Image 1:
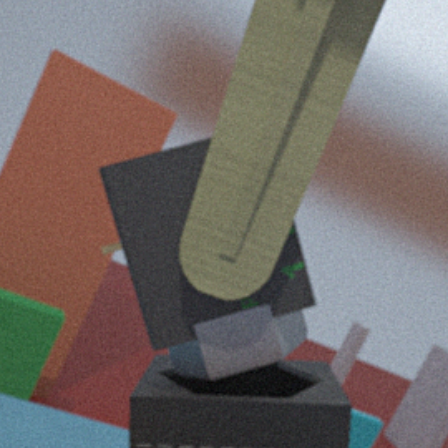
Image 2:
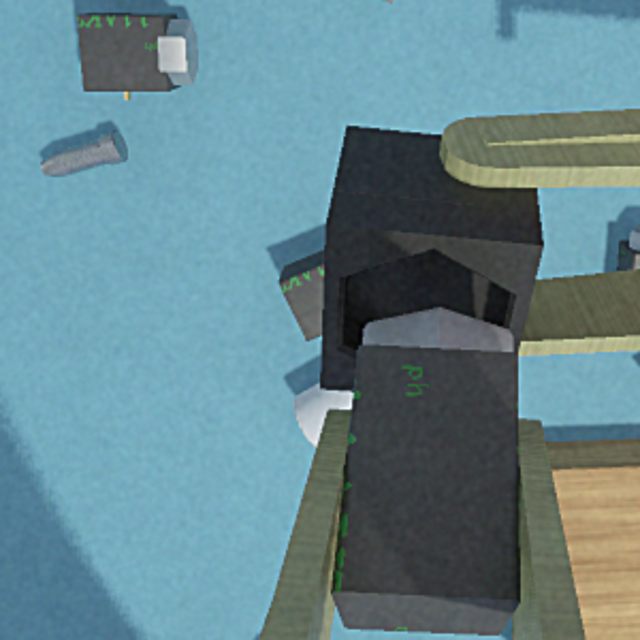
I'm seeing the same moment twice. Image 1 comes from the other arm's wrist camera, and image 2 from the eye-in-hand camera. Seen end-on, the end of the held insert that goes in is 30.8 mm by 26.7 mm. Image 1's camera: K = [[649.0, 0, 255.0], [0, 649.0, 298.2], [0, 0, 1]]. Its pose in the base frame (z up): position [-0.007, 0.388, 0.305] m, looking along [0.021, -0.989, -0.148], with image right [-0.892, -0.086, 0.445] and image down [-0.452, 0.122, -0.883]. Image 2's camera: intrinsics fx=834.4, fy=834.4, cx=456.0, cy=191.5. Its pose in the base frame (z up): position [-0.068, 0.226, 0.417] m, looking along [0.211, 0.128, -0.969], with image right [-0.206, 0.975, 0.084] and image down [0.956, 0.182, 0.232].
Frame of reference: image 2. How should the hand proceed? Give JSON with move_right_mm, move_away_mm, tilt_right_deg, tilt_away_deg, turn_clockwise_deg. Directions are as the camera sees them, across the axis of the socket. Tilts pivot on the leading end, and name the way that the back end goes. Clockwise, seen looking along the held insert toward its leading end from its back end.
{"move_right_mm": -2.8, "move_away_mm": -0.1, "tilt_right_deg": 1, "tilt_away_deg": -18, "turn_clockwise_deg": 4}
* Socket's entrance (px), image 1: (241, 376)
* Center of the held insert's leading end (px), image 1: (243, 356)
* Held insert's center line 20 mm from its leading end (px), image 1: (218, 269)
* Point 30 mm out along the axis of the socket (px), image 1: (247, 243)
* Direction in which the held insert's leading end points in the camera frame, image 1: [0.26, 0.96, 0.14]
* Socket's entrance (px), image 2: (423, 322)
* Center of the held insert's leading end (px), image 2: (437, 343)
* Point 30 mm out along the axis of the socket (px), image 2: (416, 455)
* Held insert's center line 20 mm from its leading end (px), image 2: (432, 449)
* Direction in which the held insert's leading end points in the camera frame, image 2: [0.03, -0.81, 0.58]
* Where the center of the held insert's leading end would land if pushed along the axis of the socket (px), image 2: (438, 323)
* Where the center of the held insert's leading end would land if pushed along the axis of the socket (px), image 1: (242, 379)
